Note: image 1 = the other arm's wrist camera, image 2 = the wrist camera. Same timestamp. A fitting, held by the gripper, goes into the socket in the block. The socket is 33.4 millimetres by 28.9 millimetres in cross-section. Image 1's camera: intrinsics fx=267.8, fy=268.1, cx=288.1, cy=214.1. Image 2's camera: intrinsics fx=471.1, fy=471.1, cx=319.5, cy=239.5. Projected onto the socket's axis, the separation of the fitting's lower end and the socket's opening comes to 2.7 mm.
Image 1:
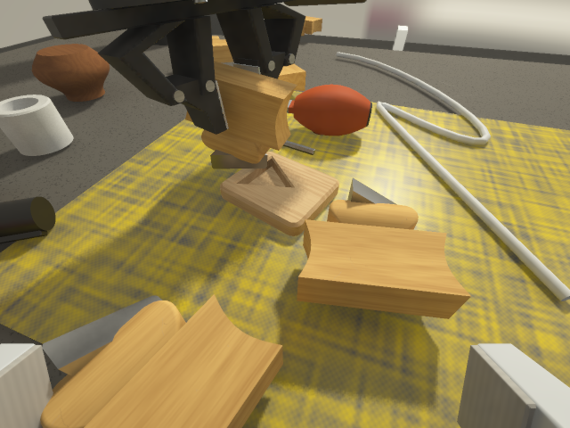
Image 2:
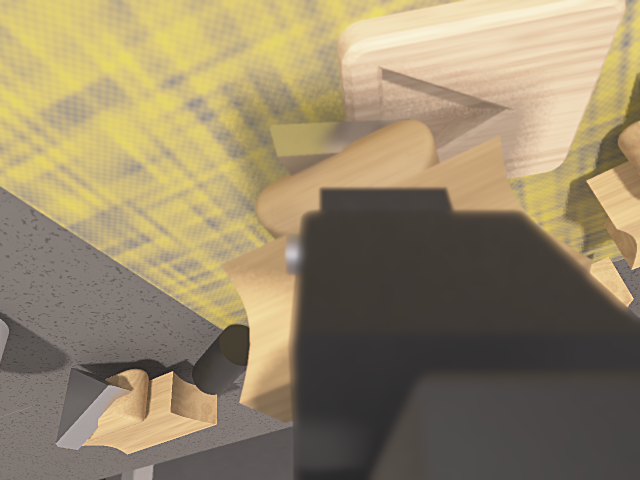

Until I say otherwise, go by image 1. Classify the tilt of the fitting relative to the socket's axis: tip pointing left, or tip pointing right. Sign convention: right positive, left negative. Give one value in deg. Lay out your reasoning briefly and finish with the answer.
Tip at [239, 159]
50 mm back along its center line: [236, 77]
If it were straight, that would be at [227, 74]
The difference has a component of 8.7 px right
At about 2.03 px/mm, that's 8.7 / 2.03 = 4.3 mm
Its back end leans asin(4.3 / 50) = 5° that way, so its tip points left
So: -5
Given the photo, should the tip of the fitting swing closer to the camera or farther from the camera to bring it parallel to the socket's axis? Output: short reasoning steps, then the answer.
If it were straight, the fitting would be seen about 57° from end-on
It's seen about 52° from end-on
Its back end leans 57 - 52 = 5° closer to the camera, so its tip points farther from the camera
So: closer
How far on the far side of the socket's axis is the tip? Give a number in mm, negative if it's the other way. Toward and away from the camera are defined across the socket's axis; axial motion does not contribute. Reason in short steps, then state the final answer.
Image 1: tip at [239, 159], socket at [266, 174]
Image 2: tip at [336, 153], socket at [425, 127]
Let g be the gap along the axis, d the offset away from image 1's camera, and s the offset to the right in image 1
s ≈ -15.7 mm
In image 1 it looks 10.3 mm out along the axis: 0.8 g + 0.59 d + 0.04 s = 10.3
In image 2 it looks -2.5 mm out along the axis: 0.69 g - 0.65 d - 0.32 s = -2.5
Solving: g = 2.9 mm, d = 14.6 mm
So: 14.6
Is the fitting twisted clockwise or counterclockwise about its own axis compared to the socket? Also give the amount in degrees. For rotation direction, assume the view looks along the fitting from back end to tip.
15 degrees counterclockwise
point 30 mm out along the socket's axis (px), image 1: [263, 128]
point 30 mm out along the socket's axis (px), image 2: [464, 227]
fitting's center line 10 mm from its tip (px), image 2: [348, 183]
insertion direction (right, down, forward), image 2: [-0.12, -0.79, 0.60]
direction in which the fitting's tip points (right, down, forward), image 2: [-0.24, -0.77, 0.59]
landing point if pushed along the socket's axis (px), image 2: [335, 145]
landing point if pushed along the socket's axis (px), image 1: [240, 162]
